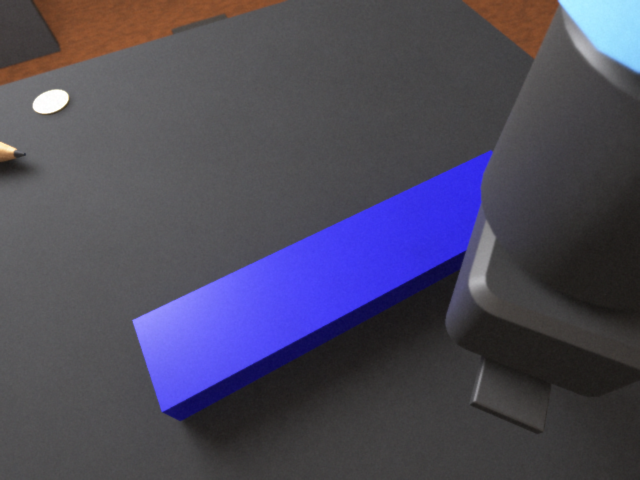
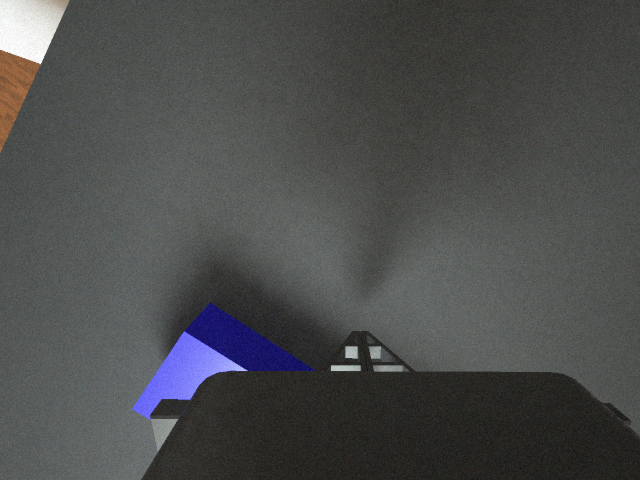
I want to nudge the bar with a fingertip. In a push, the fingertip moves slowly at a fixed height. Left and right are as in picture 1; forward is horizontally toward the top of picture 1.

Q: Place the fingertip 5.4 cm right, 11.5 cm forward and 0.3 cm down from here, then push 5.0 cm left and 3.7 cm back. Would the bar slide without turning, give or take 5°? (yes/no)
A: yes
